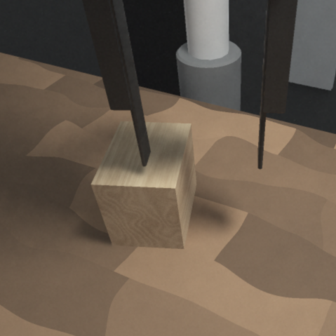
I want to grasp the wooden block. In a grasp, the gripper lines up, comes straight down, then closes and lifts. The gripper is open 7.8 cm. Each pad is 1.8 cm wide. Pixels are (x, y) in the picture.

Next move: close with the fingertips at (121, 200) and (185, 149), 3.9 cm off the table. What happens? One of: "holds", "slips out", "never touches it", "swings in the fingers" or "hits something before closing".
hits something before closing
